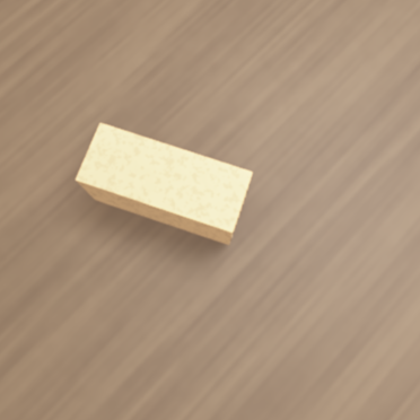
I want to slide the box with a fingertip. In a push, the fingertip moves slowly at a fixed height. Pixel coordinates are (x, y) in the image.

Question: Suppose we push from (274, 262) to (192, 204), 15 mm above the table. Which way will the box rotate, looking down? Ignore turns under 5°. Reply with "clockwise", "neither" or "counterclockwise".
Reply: neither
